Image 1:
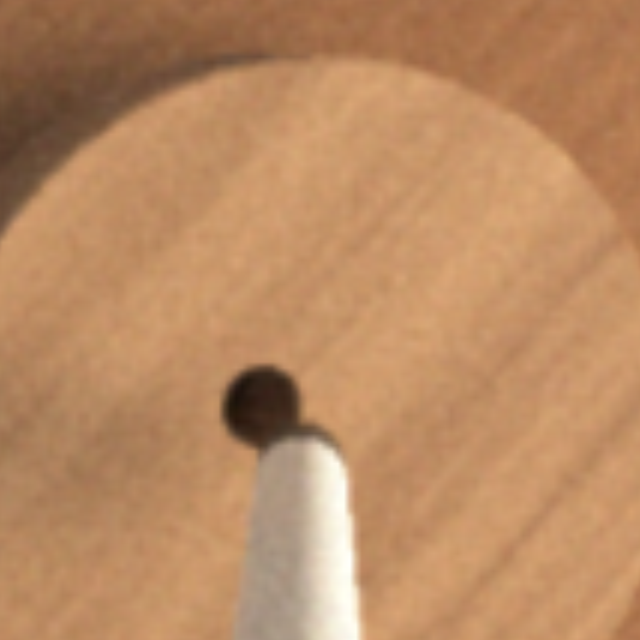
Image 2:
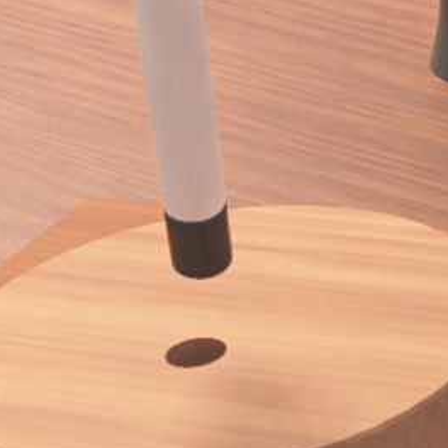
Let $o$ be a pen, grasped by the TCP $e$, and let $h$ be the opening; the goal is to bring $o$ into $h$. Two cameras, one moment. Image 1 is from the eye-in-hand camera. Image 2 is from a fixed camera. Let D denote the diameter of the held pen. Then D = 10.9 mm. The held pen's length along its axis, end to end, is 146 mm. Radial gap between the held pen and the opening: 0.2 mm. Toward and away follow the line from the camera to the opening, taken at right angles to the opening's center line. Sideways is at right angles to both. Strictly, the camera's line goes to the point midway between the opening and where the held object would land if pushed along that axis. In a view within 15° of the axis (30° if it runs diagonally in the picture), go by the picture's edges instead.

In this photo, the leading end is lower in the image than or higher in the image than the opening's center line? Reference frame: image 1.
Lower
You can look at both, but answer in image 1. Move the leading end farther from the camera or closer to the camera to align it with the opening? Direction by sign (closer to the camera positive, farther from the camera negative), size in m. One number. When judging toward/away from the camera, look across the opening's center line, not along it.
+0.002
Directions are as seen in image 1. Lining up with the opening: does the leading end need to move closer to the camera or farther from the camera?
Closer
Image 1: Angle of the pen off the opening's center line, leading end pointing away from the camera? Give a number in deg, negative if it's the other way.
+16
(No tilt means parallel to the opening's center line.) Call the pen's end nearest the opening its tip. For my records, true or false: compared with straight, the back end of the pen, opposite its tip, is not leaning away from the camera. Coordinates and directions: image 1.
True
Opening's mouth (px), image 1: [262, 407]
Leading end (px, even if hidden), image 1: [300, 461]
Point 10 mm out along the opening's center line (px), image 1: [284, 419]
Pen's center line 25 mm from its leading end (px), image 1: [299, 500]
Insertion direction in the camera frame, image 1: [-0.30, -0.11, 0.95]
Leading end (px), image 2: [202, 262]
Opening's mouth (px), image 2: [195, 352]
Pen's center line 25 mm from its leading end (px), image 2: [187, 154]
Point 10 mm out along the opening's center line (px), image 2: [186, 303]
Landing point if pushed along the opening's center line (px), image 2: [218, 346]
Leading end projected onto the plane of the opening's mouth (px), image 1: [261, 438]
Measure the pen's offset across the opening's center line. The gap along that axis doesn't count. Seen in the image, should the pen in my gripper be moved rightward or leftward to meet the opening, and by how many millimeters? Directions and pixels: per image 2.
Leftward, 4 mm
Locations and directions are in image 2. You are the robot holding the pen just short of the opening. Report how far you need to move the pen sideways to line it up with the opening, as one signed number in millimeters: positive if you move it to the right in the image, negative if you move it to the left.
-4 mm
